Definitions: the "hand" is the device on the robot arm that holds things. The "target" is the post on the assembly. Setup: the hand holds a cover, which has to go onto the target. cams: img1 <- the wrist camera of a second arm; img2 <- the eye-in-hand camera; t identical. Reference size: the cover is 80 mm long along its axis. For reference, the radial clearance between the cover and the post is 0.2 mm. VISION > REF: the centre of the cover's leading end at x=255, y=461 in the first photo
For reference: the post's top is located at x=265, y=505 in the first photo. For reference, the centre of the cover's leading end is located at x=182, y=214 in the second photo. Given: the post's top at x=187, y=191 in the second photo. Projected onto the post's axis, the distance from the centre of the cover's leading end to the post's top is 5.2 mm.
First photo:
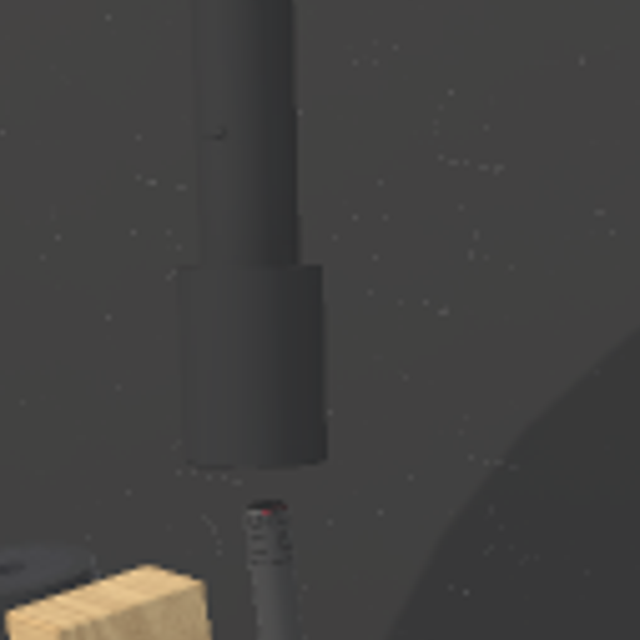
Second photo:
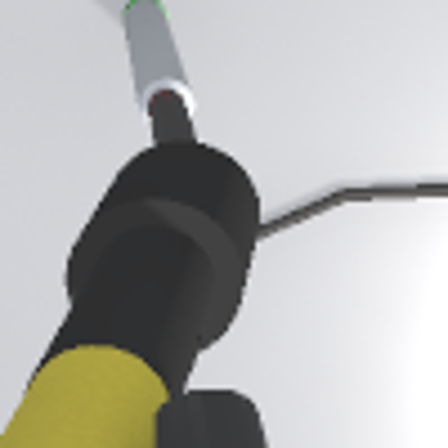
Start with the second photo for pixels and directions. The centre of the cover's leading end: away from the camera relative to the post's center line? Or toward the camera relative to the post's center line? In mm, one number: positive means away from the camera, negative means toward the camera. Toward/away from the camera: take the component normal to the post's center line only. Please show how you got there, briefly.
The second photo: leading end at x=182, y=214, post at x=187, y=191
The first photo: leading end at x=255, y=461, post at x=265, y=505
Let g be the gap along the axis, d the offset away from the second photo's camera, and s the offset to the right in the second photo
s ≈ -1.1 mm
In the second photo it looks 2.4 mm out along the axis: 0.3 g + 0.95 d + 0.01 s = 2.4
In the first photo it looks 5.3 mm out along the axis: 0.96 g + 0.07 d - 0.26 s = 5.3
Solving: g = 5.2 mm, d = 0.9 mm
=> 0.9

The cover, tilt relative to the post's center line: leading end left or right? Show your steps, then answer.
Leading end at x=182, y=214
50 mm back along its center line: x=106, y=392
If it were straight, that would be at x=223, y=399
The difference has a component of 112.4 px left
At about 12.79 px/mm, that's 112.4 / 12.79 = 8.8 mm
Its back end leans asin(8.8 / 50) = 10° that way, so its leading end points right
=> Right

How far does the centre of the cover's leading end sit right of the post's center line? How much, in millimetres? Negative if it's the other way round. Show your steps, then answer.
Leading end at x=182, y=214, post at x=187, y=191
Gap along the axis ≈ 5.2 mm
Pushed straight on, it lands at x=179, y=200
Its miss has a component of 9.9 px left
Scale that way ≈ 8.94 px/mm
Offset = 9.9 / 8.94 = 1.1 mm
=> -1.1

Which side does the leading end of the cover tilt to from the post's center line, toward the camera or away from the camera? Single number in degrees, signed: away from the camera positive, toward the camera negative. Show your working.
Leading end at x=182, y=214
50 mm back along its center line: x=106, y=392
If it were straight, that would be at x=223, y=399
The difference has a component of 28.3 px toward the camera
At about 11.06 px/mm, that's 28.3 / 11.06 = 2.6 mm
Its back end leans asin(2.6 / 50) = 3° that way, so its leading end points away from the camera
=> 3

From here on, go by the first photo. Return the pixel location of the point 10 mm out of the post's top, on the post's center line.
x=255, y=424

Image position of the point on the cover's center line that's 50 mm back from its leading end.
x=242, y=22

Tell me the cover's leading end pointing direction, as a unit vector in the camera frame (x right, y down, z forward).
[0.01, 0.97, 0.26]

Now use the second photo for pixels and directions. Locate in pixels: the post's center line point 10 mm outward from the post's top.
x=194, y=217

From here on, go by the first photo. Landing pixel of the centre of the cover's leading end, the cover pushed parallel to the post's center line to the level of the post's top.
x=260, y=503

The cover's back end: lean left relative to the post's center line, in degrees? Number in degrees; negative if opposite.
-5

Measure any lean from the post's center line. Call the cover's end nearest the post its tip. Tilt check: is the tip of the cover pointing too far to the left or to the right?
left
